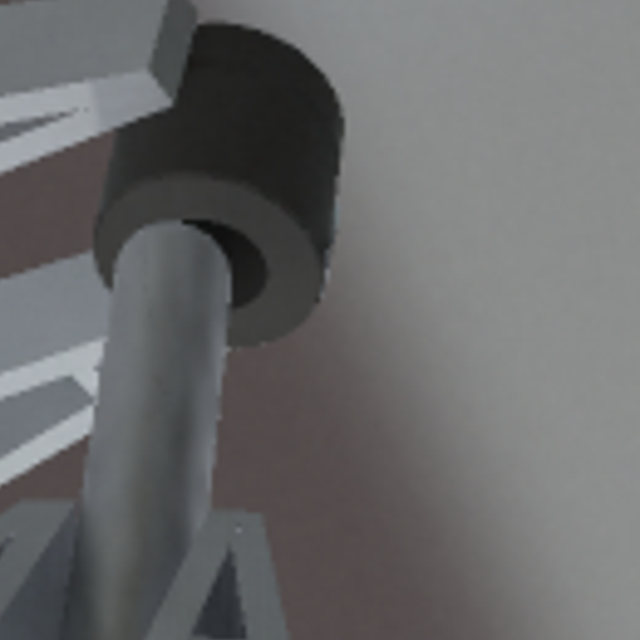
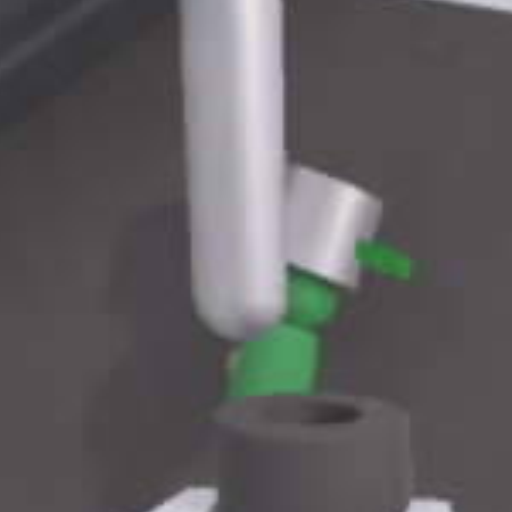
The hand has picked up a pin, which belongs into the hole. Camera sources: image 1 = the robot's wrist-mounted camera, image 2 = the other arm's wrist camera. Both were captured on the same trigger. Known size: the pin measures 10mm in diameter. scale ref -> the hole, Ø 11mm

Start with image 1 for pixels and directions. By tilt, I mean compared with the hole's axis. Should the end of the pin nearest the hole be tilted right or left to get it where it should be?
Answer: right
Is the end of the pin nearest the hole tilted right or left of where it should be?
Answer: left
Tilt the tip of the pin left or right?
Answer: Right
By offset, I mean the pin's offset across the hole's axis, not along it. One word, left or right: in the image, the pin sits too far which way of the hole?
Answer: left
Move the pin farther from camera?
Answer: Yes
